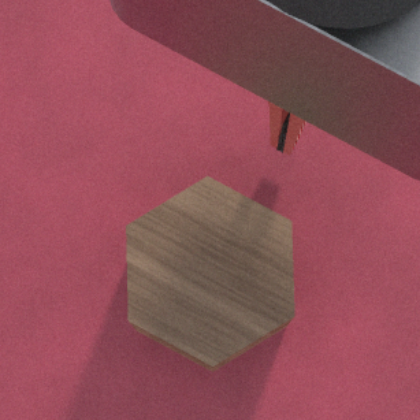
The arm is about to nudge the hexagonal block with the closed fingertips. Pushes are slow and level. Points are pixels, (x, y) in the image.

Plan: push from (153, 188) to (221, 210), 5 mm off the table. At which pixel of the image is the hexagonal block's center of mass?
(210, 278)

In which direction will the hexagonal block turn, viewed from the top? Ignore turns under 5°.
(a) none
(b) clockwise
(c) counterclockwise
b
